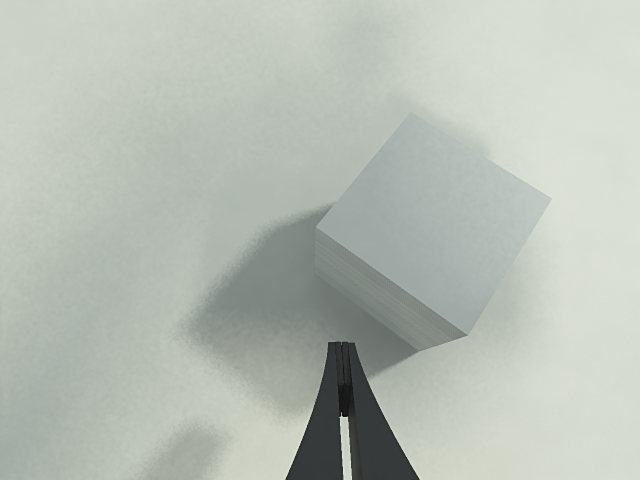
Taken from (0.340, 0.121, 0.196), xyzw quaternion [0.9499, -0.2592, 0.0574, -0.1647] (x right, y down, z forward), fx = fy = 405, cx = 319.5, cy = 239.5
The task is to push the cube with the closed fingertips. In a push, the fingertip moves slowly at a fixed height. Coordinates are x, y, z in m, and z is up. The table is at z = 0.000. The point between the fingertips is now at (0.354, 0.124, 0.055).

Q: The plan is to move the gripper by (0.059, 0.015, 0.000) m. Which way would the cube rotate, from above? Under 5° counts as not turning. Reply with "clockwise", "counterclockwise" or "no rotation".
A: counterclockwise

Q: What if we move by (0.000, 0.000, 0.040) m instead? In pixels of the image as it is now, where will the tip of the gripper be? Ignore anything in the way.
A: (351, 345)

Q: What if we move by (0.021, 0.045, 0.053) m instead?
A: (332, 141)

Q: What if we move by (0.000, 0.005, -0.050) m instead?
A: (327, 356)

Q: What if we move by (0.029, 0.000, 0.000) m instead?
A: (411, 313)

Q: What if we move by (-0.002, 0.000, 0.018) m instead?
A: (337, 357)

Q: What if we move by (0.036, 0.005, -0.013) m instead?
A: (409, 300)

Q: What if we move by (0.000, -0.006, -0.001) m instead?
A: (350, 374)
